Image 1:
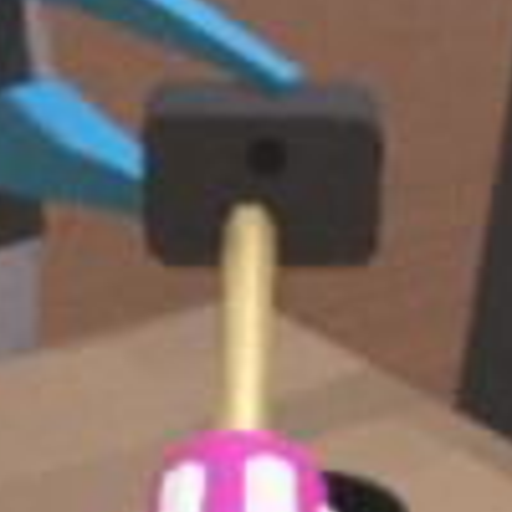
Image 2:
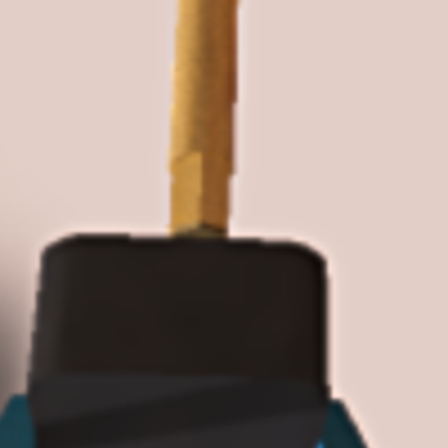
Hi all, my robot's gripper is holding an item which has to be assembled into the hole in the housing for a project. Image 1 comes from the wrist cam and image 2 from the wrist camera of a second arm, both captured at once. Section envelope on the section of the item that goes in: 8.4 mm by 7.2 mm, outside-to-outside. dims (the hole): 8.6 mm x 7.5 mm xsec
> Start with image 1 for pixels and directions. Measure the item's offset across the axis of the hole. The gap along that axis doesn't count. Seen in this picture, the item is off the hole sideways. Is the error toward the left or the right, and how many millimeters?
Toward the left, 2.8 mm
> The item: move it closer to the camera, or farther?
Closer
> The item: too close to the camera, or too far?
Too far
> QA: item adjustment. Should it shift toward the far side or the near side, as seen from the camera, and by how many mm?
Near side, 8.6 mm
